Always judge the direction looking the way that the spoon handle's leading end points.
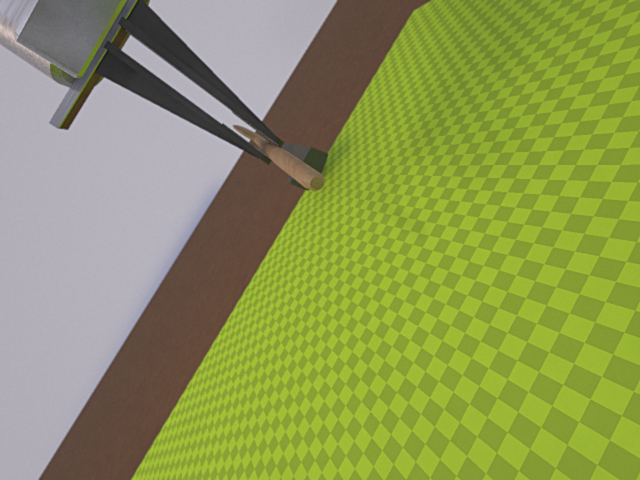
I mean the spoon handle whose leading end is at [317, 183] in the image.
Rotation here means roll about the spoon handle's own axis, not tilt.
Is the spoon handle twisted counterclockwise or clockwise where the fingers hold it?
clockwise
